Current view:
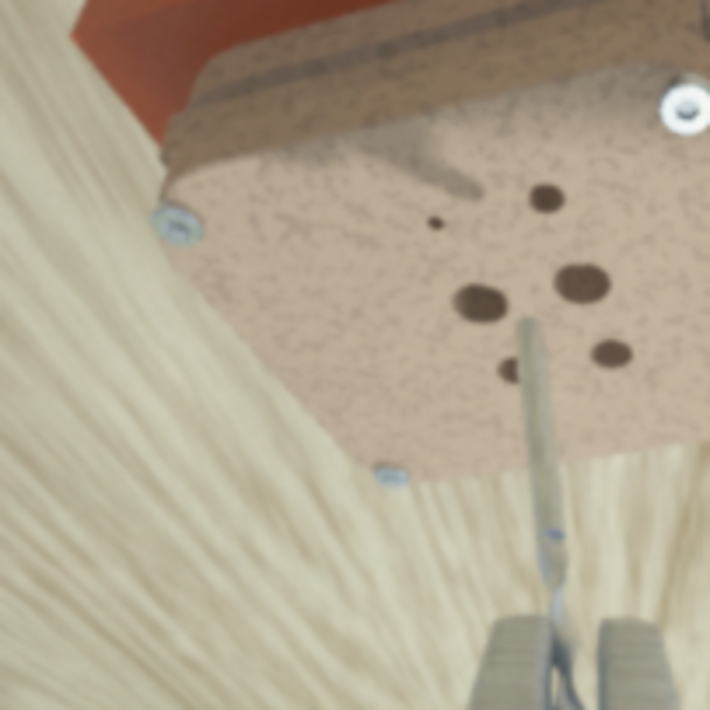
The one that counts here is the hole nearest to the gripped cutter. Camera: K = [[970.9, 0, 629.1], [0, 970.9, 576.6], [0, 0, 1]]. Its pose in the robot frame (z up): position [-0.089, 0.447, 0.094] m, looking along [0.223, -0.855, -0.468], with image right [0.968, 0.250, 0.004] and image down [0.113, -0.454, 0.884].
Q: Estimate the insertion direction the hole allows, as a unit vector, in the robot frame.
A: [0.00, 0.00, -1.00]
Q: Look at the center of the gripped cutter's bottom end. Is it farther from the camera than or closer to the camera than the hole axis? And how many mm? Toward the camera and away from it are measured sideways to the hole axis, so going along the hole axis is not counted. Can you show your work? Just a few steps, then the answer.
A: Leading end at (528, 323), hole at (546, 198)
Gap along the axis ≈ 15.4 mm
Pushed straight in, it lands at (534, 222)
Its miss has a component of 24.5 px farther from the camera
Scale that way ≈ 7.0 px/mm
Offset = 24.5 / 7.0 = 3.5 mm
So: 3.5 mm farther
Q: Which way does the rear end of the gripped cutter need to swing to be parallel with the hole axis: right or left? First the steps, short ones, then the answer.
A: Leading end at (528, 323)
30 mm back along its center line: (555, 580)
If it were straight, that would be at (514, 568)
The difference has a component of 42.7 px right
At about 10.57 px/mm, that's 42.7 / 10.57 = 4.0 mm
Its rear end leans asin(4.0 / 30) = 8° that way, so its leading end points left
So: Left
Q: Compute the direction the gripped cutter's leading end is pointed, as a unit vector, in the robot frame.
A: [-0.15, 0.07, -0.99]
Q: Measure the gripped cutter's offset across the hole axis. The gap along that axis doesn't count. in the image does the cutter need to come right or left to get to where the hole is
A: right
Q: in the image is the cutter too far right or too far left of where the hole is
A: too far left
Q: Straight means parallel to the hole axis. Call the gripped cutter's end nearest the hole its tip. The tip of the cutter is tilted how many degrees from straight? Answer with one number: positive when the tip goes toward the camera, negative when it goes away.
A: +5°
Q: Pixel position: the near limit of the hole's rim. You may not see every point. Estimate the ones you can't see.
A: (547, 183)
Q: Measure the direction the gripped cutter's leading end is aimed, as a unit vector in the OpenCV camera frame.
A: [-0.13, -0.92, 0.37]
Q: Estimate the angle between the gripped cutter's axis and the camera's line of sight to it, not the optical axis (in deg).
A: 53
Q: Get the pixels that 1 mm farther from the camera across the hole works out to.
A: 7.2
